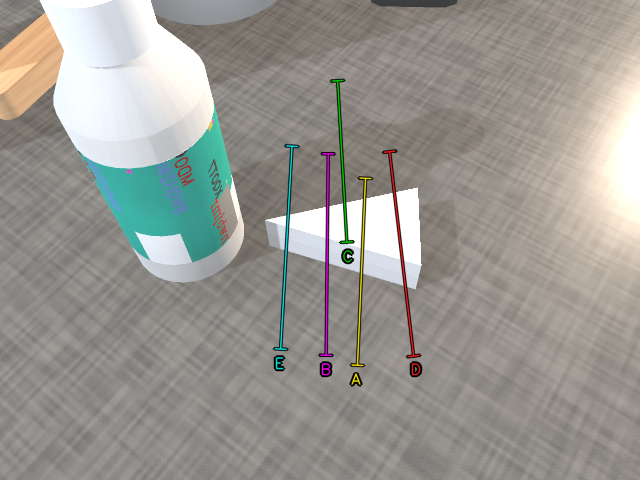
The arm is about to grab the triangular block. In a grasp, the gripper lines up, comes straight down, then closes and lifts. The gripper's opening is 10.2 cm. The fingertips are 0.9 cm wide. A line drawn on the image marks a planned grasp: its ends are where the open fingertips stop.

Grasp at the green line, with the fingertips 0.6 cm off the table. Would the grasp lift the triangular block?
No
